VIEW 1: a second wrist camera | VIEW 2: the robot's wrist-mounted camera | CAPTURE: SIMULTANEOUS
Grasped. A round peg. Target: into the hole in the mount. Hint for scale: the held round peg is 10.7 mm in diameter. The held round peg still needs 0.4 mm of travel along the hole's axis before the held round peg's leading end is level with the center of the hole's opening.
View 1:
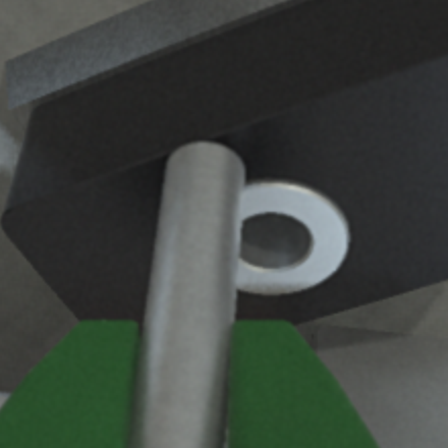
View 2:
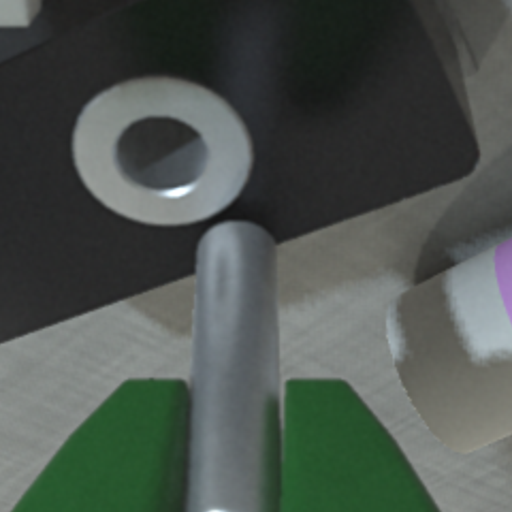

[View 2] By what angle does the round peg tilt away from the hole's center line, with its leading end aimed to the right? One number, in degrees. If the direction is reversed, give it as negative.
-1
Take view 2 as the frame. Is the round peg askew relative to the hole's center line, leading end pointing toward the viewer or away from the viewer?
Away
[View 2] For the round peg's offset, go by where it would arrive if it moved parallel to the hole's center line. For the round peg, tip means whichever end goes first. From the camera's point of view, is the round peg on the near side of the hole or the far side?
The far side.
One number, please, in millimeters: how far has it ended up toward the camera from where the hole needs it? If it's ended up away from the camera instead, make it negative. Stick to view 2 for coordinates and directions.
-13.6 mm
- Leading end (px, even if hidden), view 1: x=206, y=166
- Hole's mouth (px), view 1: x=270, y=243
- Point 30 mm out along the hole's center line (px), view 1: x=270, y=408
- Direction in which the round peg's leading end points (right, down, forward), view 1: [0.04, -0.70, 0.71]
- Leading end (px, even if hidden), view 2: x=237, y=249
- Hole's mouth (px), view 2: x=161, y=156
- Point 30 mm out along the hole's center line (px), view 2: x=134, y=323
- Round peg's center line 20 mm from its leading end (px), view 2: x=235, y=351
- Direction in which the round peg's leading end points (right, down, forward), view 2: [-0.04, -0.61, 0.79]
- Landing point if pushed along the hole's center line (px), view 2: x=237, y=247
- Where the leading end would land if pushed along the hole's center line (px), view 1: x=206, y=164
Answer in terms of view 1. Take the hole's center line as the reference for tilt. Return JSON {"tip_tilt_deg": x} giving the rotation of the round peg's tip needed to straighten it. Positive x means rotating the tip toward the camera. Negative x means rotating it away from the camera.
{"tip_tilt_deg": -3}
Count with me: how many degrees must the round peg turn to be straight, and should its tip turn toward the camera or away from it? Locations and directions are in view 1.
3 degrees, away from the camera.
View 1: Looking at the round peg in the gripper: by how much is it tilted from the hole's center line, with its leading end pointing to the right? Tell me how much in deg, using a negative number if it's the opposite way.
+2
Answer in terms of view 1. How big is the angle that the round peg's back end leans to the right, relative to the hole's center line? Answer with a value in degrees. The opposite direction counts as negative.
-2
